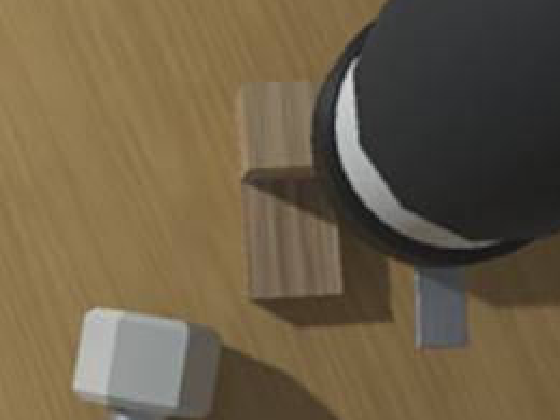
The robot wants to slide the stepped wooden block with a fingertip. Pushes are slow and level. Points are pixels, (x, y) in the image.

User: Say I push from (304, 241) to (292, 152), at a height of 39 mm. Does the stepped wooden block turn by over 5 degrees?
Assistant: No

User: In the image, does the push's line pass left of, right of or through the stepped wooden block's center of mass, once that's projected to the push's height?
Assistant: Through it

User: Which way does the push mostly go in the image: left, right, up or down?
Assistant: up
